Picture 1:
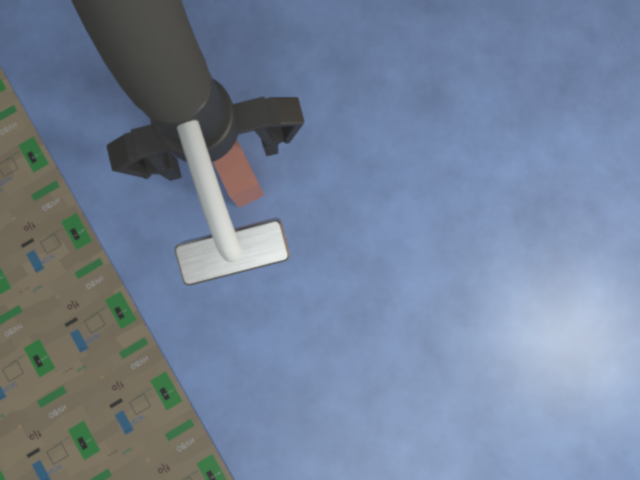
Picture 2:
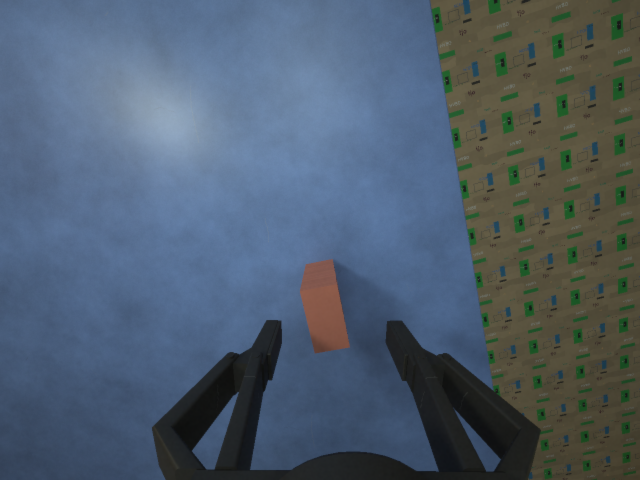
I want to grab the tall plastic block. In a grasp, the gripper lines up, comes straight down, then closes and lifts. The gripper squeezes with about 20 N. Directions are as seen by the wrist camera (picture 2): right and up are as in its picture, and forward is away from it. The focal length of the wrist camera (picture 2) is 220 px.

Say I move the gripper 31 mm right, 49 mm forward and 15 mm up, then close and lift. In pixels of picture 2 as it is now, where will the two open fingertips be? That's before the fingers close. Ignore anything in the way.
[320, 295] and [402, 296]

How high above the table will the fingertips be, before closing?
23 mm

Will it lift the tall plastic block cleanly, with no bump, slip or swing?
No

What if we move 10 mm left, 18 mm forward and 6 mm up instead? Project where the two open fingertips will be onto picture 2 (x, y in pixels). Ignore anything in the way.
[274, 315] and [368, 315]

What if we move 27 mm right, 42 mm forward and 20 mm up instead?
[317, 293] and [401, 293]
